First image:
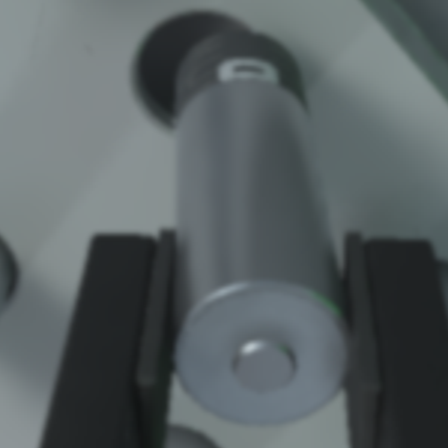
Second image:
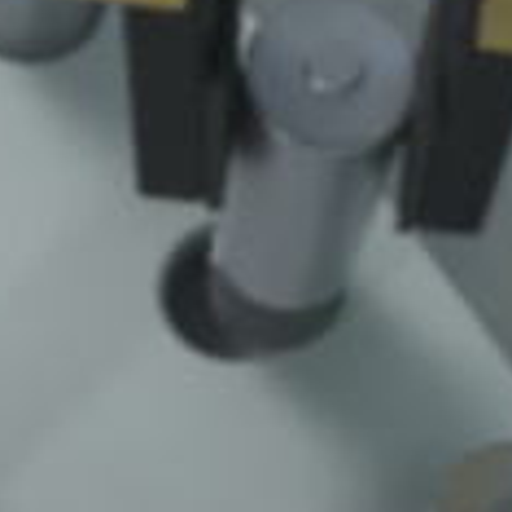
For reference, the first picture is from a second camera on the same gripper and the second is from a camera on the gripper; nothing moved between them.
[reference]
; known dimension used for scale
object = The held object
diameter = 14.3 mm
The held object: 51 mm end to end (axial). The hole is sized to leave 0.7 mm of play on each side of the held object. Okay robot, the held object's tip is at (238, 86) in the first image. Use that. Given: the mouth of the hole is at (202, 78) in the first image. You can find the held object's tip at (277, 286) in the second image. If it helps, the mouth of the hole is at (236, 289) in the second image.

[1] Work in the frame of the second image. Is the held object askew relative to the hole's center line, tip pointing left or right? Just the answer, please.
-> Left
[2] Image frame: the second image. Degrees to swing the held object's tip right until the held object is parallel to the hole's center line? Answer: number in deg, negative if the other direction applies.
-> 3.3
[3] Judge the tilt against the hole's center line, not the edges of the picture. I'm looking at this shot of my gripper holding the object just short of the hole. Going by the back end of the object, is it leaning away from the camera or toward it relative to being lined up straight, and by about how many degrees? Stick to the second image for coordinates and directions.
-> Toward the camera, 2.1°
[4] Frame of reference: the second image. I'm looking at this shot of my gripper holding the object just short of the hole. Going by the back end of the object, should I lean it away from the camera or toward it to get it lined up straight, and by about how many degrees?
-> Away from the camera, 2.1°
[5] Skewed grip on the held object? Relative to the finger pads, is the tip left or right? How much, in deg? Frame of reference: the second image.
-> Left, 3.4°
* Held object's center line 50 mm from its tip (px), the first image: (263, 359)
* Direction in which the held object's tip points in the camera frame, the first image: [0.03, -0.49, 0.87]
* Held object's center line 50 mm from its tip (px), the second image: (332, 69)
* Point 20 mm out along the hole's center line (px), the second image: (239, 209)
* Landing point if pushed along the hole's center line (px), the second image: (276, 294)
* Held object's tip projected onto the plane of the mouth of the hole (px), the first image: (239, 78)
